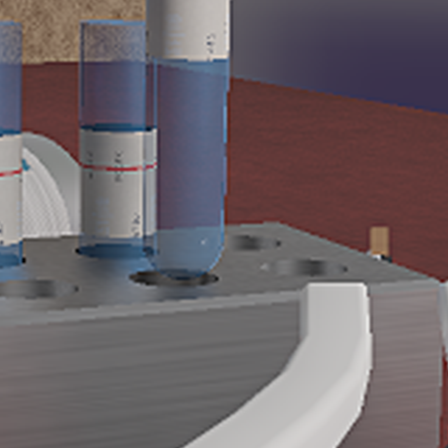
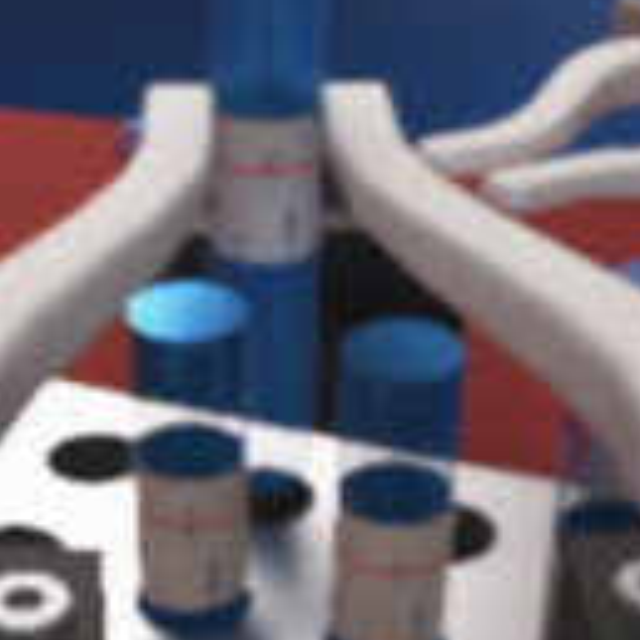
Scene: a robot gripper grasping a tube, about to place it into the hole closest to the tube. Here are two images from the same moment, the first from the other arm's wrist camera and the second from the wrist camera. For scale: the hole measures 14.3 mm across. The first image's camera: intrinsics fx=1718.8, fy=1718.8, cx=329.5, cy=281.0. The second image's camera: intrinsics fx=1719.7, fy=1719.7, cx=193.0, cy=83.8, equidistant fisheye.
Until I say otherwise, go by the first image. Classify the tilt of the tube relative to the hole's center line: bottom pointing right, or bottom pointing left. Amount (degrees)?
0°
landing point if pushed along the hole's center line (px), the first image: (182, 279)
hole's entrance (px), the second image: (262, 494)
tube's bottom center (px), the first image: (182, 278)
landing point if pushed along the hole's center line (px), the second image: (262, 487)
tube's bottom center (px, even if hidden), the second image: (262, 486)
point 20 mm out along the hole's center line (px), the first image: (175, 153)
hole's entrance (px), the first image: (174, 277)

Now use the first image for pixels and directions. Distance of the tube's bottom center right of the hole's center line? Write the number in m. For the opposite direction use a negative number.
0.0013

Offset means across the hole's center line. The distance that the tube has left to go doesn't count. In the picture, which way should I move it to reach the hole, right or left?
left
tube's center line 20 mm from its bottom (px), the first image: (184, 153)
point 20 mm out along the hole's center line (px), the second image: (264, 360)
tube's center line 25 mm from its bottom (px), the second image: (264, 315)

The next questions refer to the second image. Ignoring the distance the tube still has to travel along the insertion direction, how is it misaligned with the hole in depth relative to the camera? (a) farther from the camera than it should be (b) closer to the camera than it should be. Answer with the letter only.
a
